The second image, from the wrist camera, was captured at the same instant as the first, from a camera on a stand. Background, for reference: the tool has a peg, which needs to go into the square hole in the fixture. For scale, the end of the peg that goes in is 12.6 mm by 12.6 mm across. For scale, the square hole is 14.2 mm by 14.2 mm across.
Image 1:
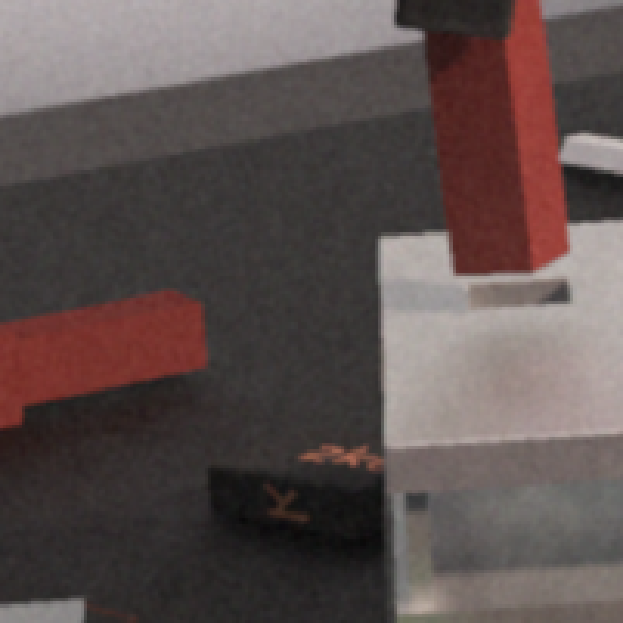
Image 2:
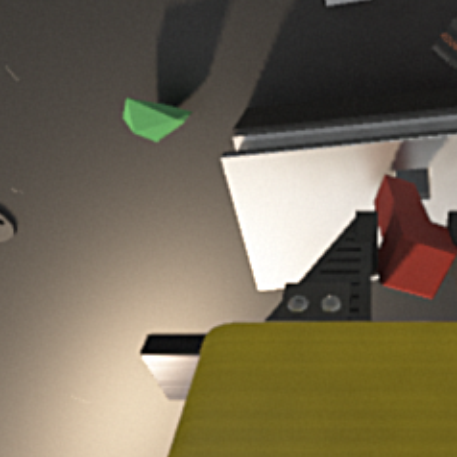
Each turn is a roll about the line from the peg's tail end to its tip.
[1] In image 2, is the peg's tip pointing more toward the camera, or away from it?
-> away
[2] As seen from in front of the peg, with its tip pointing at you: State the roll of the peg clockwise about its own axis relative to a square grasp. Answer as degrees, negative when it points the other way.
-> -22
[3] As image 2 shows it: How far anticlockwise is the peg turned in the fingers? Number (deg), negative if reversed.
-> -22
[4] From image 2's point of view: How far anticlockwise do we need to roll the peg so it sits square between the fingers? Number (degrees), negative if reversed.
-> +22
